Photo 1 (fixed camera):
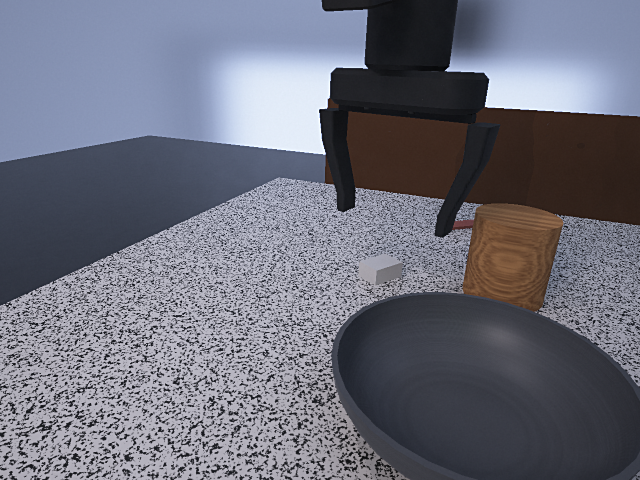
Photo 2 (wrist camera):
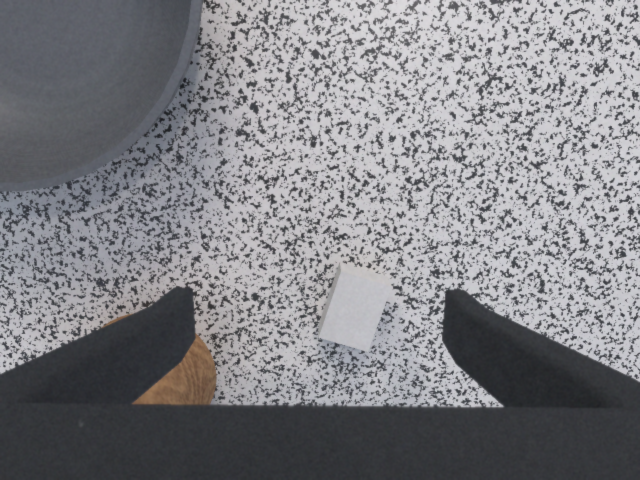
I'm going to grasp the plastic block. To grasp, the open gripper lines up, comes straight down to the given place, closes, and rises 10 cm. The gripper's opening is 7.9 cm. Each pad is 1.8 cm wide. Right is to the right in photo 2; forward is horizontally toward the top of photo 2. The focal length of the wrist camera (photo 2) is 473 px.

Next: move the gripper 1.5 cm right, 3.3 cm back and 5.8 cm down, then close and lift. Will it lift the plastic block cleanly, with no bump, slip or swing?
Yes
